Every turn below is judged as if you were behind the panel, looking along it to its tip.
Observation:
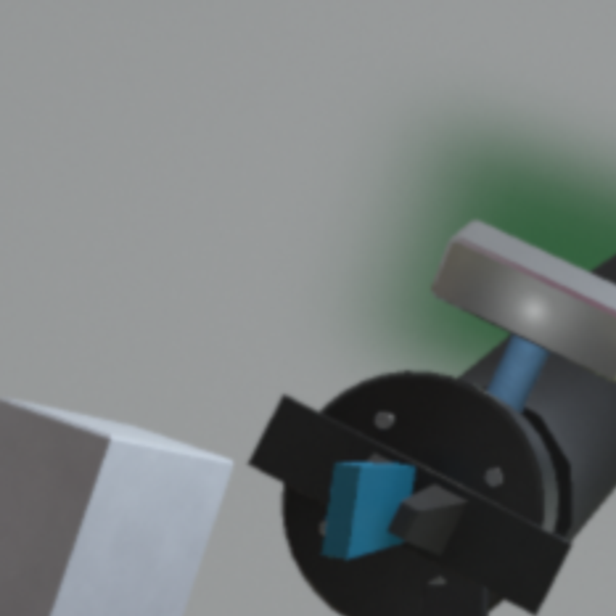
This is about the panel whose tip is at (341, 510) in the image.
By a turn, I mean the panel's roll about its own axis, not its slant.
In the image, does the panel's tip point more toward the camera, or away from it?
toward
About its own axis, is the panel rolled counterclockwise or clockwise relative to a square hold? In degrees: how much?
19.3° clockwise
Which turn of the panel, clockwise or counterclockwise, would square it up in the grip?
counterclockwise
